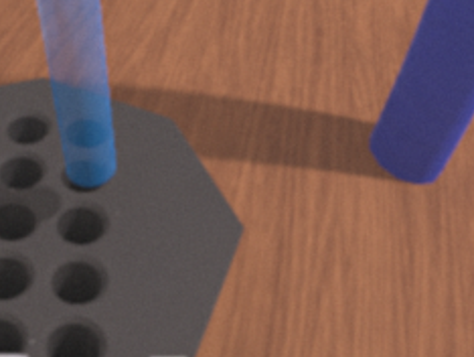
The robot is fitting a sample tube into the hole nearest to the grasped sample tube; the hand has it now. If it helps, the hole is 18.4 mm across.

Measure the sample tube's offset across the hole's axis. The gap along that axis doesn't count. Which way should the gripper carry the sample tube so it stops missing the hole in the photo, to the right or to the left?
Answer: It should carry it to the left.

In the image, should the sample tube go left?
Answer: Yes

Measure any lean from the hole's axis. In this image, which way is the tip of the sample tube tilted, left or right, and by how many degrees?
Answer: Right, 8 degrees

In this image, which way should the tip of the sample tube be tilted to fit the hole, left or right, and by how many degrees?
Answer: Left, 8 degrees

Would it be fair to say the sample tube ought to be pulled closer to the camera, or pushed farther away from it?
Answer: pulled
